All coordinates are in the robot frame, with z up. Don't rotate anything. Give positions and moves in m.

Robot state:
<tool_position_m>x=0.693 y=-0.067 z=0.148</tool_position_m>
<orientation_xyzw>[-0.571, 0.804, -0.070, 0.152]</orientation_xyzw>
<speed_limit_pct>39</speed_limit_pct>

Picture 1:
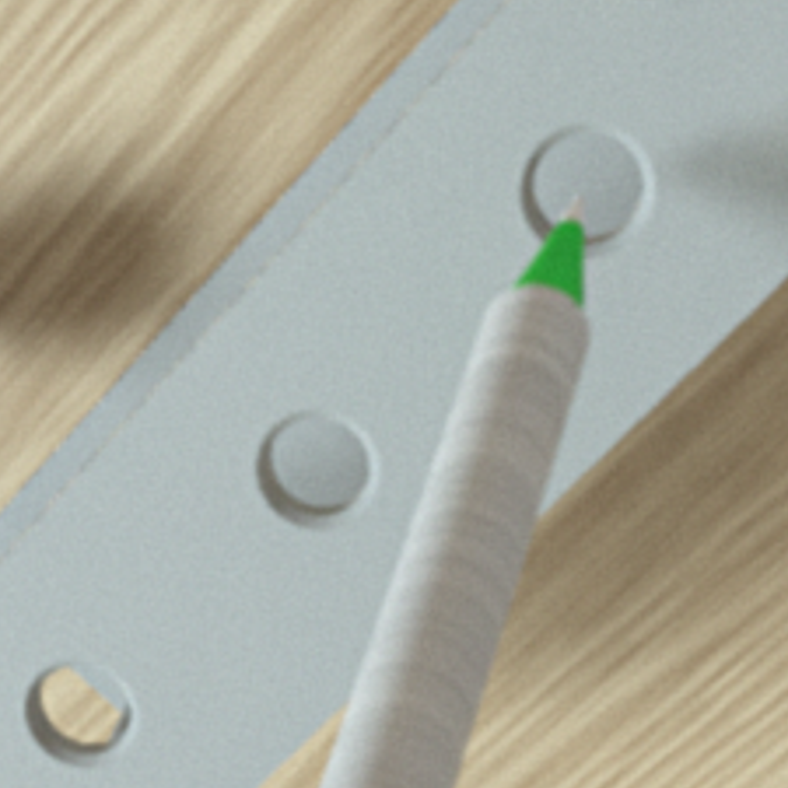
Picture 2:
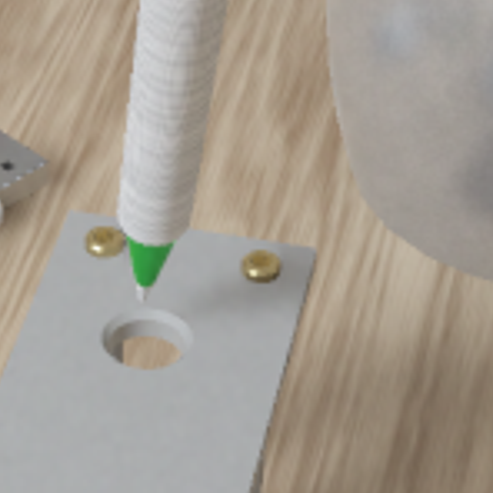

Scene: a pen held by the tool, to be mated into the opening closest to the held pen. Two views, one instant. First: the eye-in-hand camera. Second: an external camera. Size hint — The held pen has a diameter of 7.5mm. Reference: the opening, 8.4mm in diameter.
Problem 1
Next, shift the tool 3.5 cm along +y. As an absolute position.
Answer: x=0.693 y=-0.032 z=0.148
